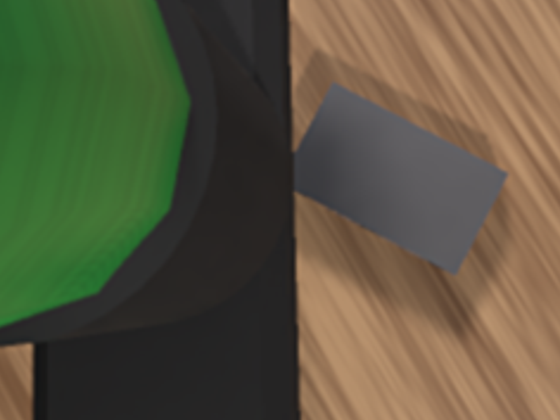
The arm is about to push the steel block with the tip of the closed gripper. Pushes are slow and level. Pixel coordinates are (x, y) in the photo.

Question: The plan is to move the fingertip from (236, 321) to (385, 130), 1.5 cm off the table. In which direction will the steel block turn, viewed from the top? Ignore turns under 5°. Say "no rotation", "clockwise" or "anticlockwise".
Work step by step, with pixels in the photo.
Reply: In the photo, it goes mostly up.
The center of mass is at (395, 181).
The push's line passes left of the center of mass.
Pushing up, left of the center of mass, turns it clockwise.
Answer: clockwise
